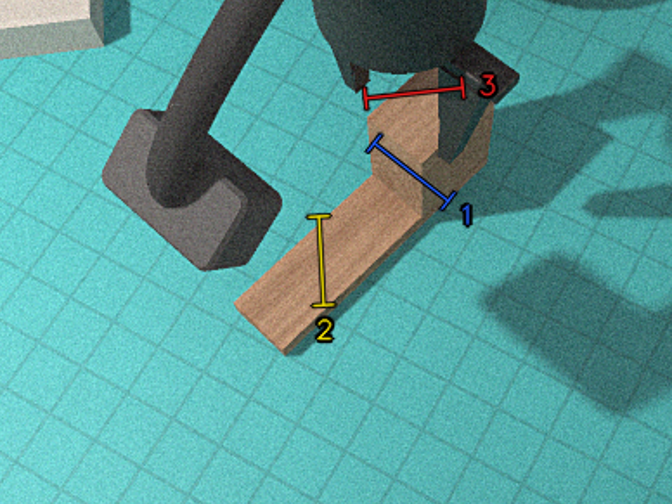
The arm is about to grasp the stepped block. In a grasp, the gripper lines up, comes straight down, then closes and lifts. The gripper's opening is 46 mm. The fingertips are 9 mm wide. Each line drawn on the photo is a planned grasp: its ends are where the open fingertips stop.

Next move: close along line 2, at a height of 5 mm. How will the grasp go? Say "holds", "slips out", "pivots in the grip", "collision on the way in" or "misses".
collision on the way in
